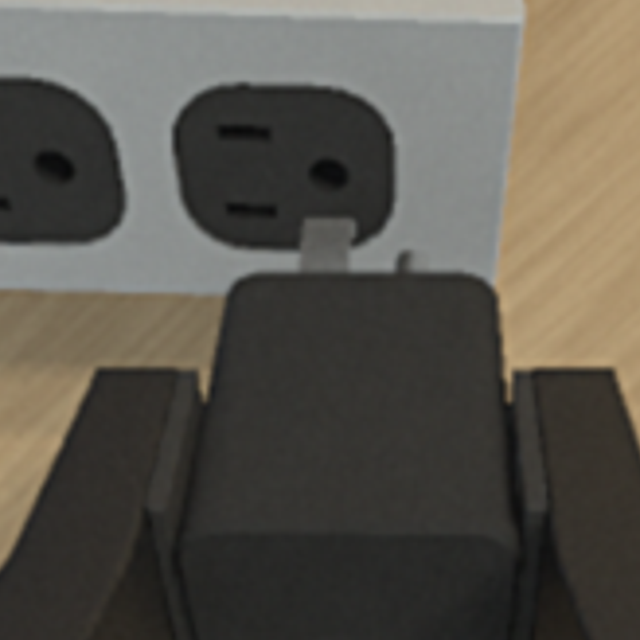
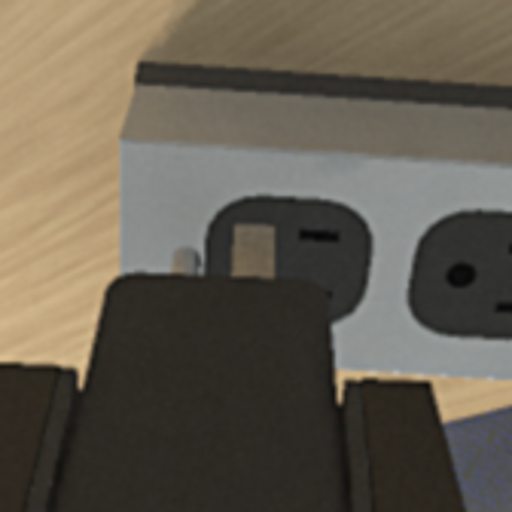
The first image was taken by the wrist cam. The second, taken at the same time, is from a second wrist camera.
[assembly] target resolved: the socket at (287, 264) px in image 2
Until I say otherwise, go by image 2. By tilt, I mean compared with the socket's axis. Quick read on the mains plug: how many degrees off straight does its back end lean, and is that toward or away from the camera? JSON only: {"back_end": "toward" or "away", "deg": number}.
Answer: {"back_end": "away", "deg": 5}

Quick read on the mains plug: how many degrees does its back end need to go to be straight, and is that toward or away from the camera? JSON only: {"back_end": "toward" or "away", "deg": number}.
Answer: {"back_end": "toward", "deg": 5}

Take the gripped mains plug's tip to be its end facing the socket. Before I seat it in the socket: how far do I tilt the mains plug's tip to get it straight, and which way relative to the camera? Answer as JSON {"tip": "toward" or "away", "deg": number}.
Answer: {"tip": "away", "deg": 5}

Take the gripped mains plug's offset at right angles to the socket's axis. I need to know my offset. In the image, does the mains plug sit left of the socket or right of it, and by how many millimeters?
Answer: Left of it, 11.3 mm

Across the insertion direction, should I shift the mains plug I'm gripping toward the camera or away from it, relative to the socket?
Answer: I should shift it away from the camera.

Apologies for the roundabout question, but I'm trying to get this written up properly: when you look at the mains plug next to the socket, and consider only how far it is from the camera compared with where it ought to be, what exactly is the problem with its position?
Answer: It's too close to the camera
